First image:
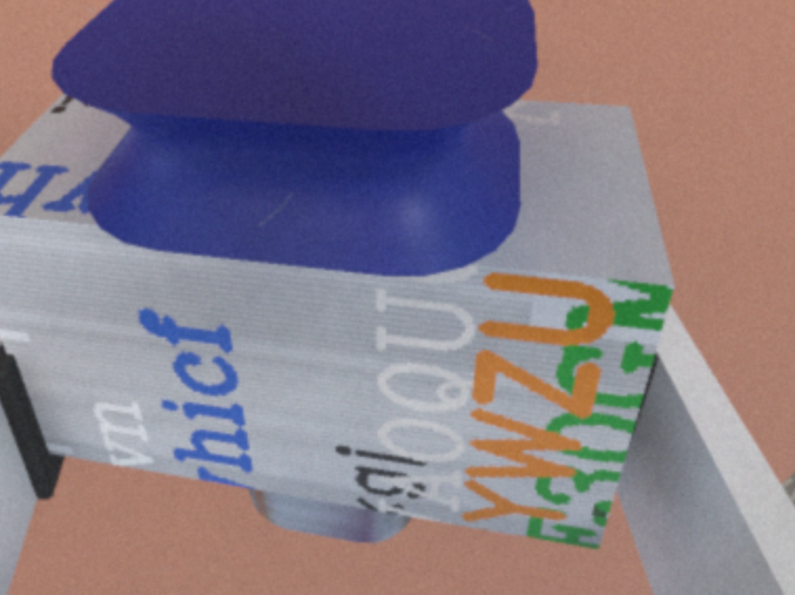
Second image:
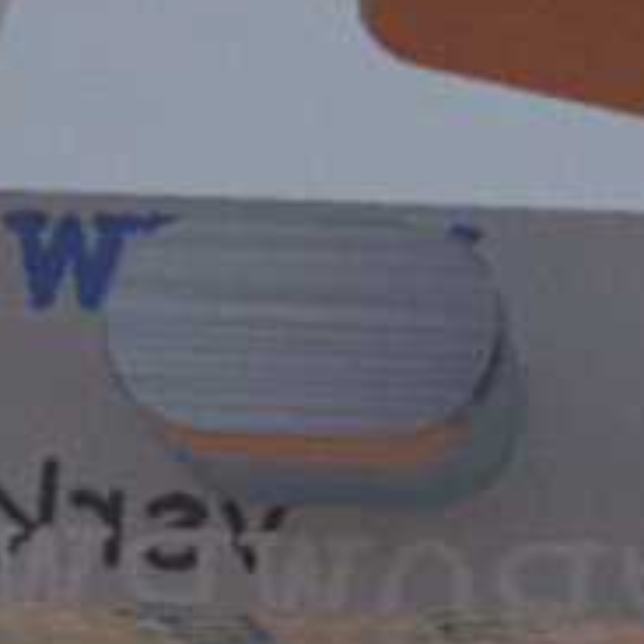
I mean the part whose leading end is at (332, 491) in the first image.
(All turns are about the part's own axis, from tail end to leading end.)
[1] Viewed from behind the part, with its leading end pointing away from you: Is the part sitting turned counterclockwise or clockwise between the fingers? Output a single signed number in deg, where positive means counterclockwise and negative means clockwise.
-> -13

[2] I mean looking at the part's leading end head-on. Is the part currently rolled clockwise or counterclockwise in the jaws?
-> Counterclockwise

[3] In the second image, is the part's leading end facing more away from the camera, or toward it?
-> Toward
